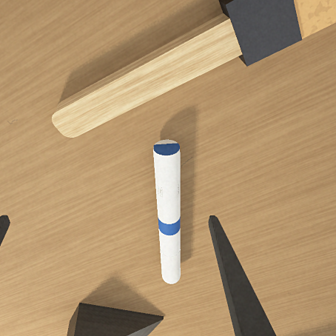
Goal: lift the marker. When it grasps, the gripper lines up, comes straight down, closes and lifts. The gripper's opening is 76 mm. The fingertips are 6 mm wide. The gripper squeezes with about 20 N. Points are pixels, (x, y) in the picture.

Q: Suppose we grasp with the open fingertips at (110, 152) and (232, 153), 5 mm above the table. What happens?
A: It's held firmly, and lifts cleanly.
